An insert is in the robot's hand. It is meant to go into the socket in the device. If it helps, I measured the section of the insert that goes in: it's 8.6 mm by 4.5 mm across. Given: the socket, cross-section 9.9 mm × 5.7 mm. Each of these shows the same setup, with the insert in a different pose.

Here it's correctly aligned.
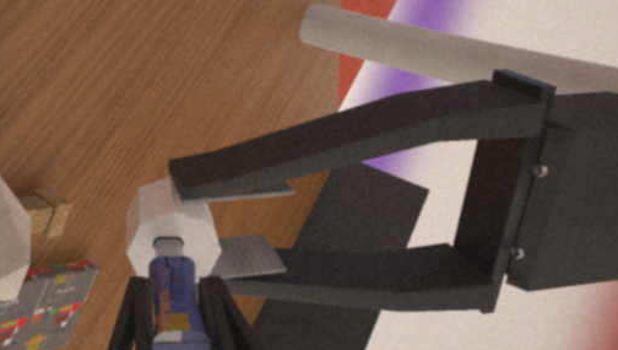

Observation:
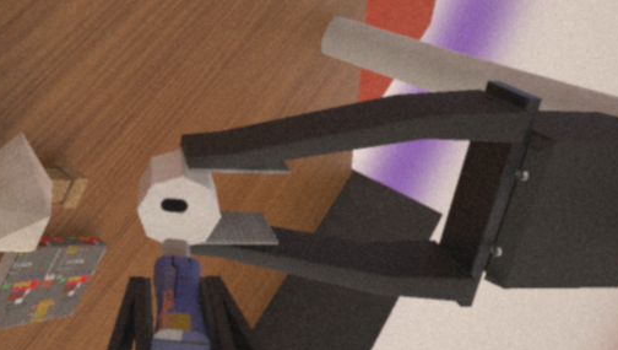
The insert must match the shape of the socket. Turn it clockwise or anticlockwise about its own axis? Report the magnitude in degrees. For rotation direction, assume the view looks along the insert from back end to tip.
0°
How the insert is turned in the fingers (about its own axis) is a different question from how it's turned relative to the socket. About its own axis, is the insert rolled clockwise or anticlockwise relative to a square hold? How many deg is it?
Clockwise, 4°
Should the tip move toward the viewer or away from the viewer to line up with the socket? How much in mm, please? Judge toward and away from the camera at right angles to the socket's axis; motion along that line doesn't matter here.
0 mm
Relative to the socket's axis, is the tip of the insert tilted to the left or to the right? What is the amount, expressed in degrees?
0°

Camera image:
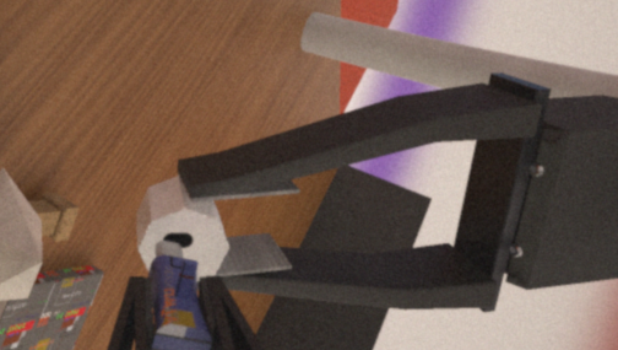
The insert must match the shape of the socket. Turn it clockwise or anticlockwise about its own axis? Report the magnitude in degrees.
Anticlockwise, 12°
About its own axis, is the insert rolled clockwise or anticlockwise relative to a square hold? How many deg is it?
Clockwise, 12°
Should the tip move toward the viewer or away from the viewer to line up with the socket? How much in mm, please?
Away, 2 mm

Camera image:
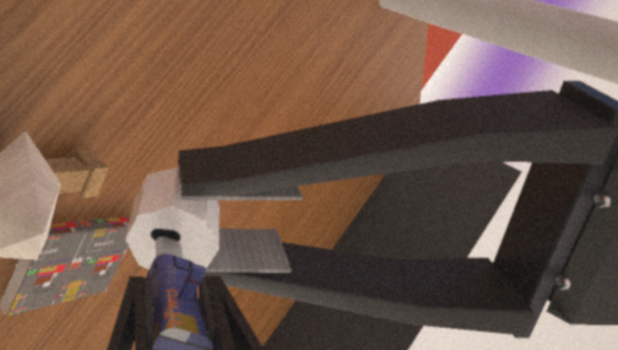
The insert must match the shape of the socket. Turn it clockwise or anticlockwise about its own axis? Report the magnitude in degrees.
Anticlockwise, 20°
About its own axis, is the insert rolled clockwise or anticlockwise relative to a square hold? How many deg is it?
Clockwise, 20°
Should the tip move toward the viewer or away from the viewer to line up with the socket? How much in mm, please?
Toward, 1 mm
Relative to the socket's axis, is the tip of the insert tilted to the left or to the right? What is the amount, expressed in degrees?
Left, 9°

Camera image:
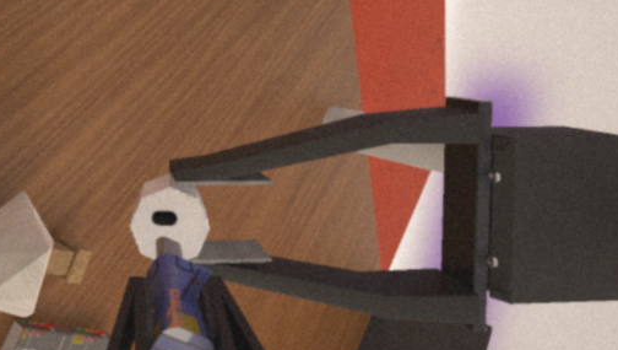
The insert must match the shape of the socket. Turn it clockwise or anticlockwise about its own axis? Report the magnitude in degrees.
Anticlockwise, 27°
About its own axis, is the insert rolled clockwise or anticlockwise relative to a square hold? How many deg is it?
Clockwise, 27°
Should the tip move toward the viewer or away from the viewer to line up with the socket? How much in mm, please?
Away, 2 mm
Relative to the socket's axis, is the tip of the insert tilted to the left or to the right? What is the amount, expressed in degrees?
Left, 5°

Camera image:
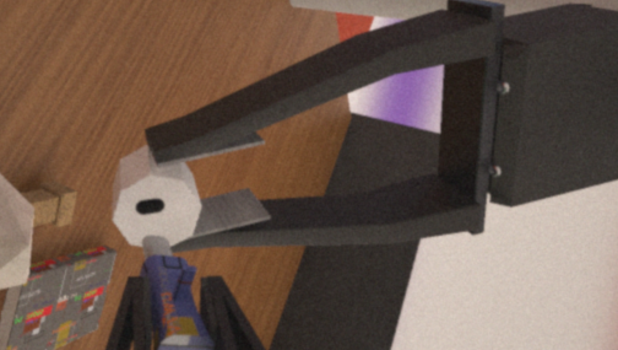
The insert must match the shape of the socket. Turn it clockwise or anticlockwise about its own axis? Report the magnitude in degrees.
Anticlockwise, 22°
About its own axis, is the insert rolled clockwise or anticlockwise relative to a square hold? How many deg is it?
Clockwise, 14°
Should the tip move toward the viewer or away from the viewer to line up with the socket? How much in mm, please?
Toward, 5 mm
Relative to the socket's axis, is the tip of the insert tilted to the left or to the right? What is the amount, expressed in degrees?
Left, 6°

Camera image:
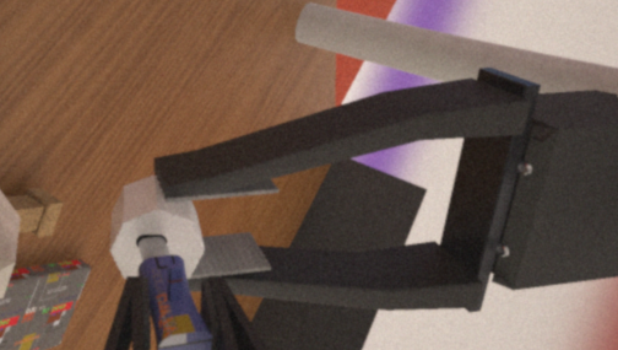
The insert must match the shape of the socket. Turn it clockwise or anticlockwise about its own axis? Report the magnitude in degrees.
0°
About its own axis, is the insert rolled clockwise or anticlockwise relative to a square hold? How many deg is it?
0°
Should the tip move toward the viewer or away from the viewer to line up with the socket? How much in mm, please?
0 mm
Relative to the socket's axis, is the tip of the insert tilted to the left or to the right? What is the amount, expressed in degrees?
Left, 9°

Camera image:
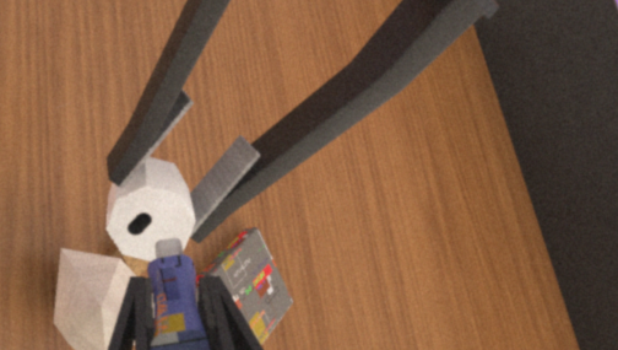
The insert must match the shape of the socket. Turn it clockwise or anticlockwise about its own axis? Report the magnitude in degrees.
Anticlockwise, 40°
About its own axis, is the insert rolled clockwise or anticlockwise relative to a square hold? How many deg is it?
Anticlockwise, 11°
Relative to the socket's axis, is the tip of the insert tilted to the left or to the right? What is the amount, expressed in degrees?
0°
